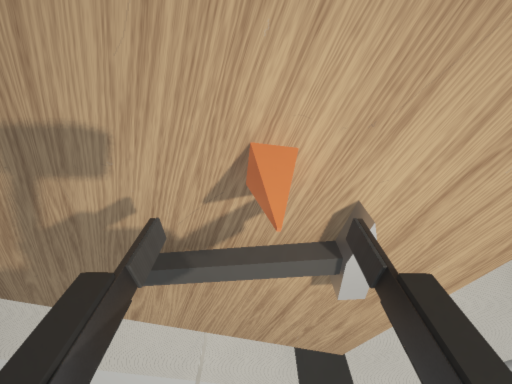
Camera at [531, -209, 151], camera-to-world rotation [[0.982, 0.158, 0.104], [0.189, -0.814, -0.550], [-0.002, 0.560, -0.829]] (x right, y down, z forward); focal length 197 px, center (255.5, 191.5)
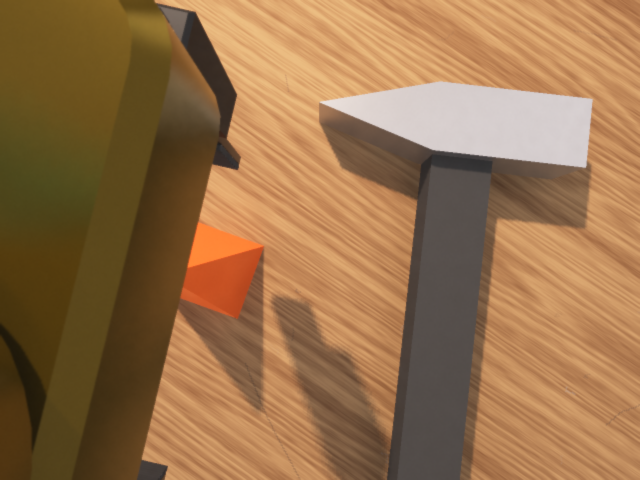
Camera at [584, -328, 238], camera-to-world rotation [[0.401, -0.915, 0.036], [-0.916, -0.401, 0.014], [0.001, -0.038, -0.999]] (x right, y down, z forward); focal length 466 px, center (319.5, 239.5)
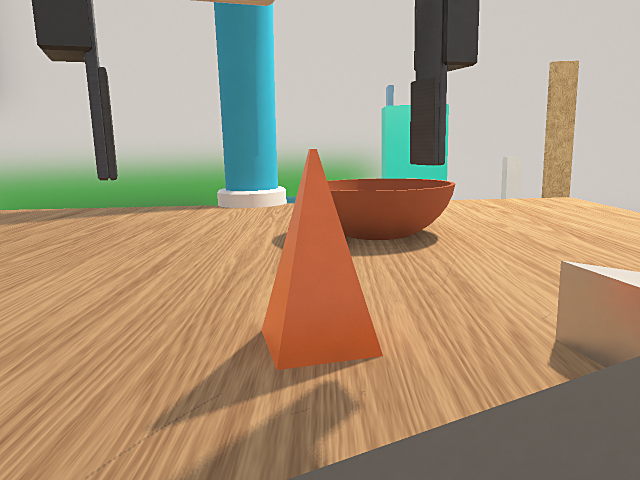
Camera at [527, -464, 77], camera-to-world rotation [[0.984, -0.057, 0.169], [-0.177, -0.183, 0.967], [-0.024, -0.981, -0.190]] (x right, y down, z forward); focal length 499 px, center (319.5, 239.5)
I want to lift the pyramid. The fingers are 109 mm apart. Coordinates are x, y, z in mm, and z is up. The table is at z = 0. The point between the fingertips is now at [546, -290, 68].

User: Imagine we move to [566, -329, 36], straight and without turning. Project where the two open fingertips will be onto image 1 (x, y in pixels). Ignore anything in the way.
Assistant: [205, 238] and [335, 238]

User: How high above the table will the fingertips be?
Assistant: 36 mm

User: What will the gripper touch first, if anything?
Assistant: Nothing
